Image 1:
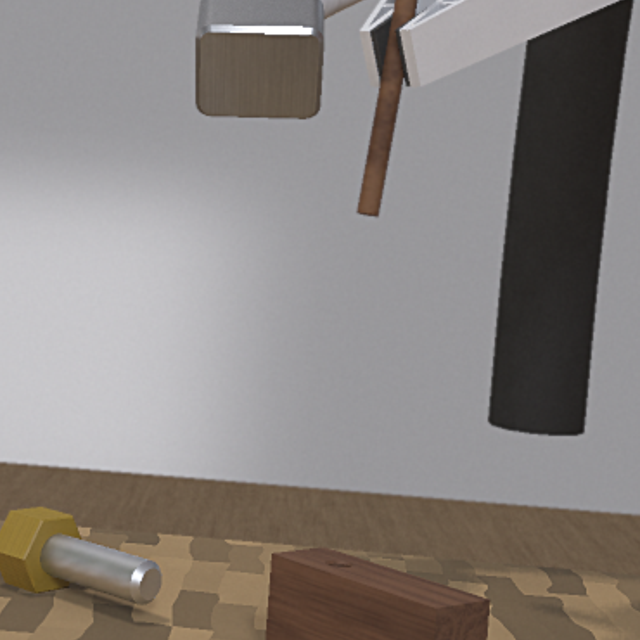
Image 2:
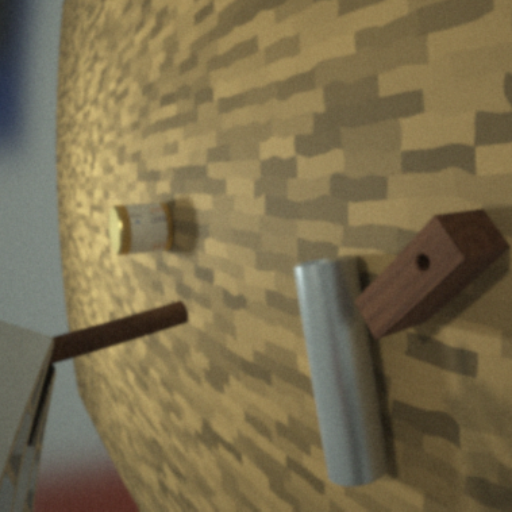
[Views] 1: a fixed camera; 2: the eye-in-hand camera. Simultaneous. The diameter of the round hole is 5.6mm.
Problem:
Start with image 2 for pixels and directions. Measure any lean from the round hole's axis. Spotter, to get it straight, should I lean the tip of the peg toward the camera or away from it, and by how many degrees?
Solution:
Toward the camera, 4°
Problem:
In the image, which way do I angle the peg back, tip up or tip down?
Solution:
Tip down
